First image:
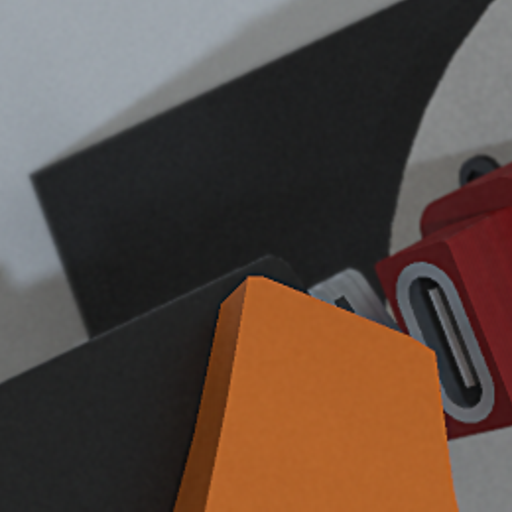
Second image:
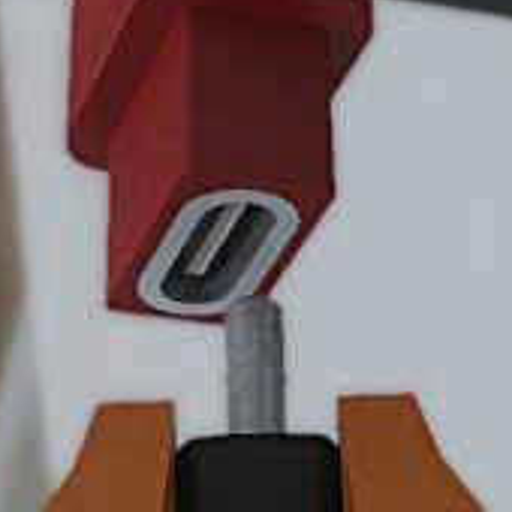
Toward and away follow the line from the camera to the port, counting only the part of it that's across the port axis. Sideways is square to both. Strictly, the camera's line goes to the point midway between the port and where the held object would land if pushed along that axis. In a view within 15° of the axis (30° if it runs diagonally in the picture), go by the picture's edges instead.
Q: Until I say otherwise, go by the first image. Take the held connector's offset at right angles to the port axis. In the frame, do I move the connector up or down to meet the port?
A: down

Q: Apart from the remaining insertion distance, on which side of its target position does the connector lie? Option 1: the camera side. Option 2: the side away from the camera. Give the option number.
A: 2

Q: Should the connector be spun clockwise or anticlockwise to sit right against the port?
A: clockwise

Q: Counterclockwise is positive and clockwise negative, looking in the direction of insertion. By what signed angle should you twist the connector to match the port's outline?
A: -18.8°
